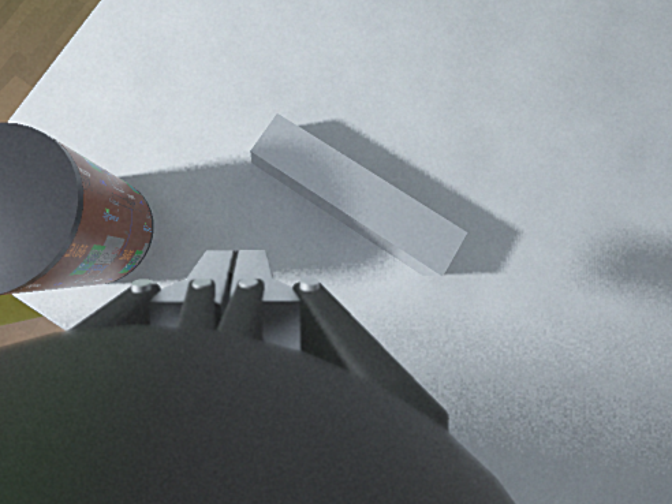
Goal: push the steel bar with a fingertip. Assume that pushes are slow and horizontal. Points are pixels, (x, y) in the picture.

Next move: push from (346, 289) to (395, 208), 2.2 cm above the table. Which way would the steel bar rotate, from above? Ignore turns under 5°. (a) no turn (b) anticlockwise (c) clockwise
b
